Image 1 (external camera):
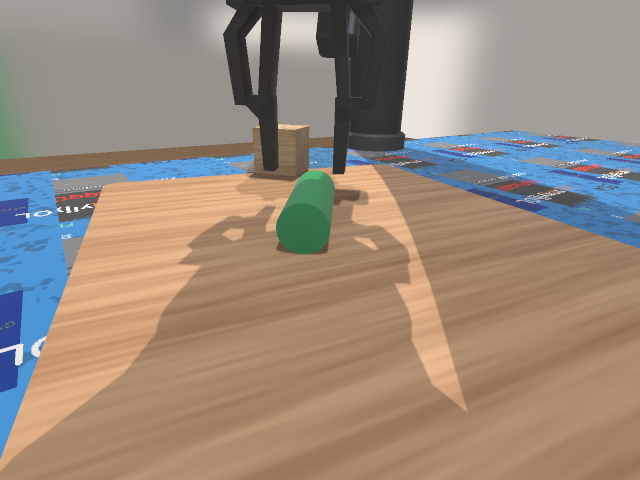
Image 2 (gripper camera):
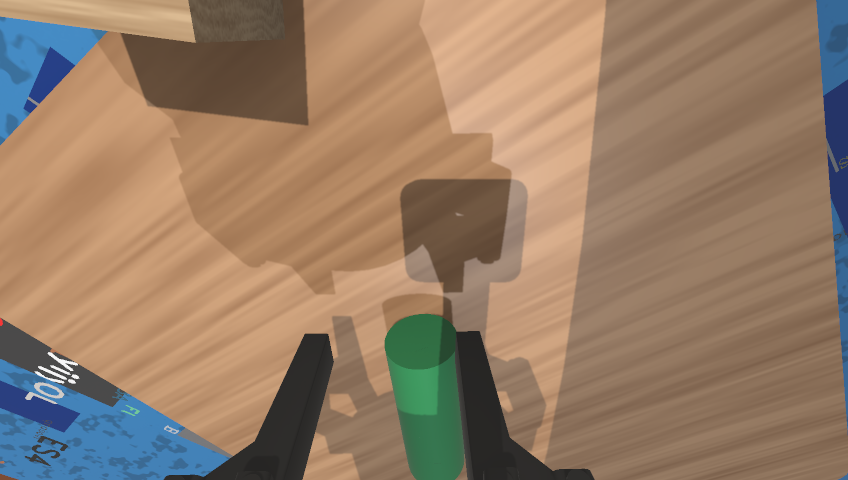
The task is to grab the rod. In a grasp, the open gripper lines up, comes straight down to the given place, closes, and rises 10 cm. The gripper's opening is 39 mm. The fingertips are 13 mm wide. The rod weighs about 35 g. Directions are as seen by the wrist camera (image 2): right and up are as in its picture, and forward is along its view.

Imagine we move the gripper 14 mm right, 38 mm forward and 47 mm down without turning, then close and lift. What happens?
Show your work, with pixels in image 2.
Open fingertips: [387, 433] and [479, 431]
Their height above the table: 15 mm
Way in: clear.
The fingers overlap it by 11 mm from their tips.
Width at the pads: 26 mm
Once gripped, the pads press on it about 5° from head-on.
Weight: about 35 g
Center of mass: [429, 405], 15 mm horizontally from the middle of where it's gripped
The pads can hold that.
Answer: It's held firmly, and lifts cleanly.

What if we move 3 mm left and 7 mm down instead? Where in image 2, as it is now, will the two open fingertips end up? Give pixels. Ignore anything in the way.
[321, 369] and [445, 367]

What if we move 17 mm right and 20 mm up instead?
[386, 283] and [511, 282]

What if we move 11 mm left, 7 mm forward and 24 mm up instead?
[304, 268] and [421, 267]

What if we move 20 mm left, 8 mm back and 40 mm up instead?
[257, 219] and [390, 218]

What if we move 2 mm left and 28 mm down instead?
[324, 436] and [448, 434]

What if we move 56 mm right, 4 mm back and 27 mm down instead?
[511, 440] and [640, 438]
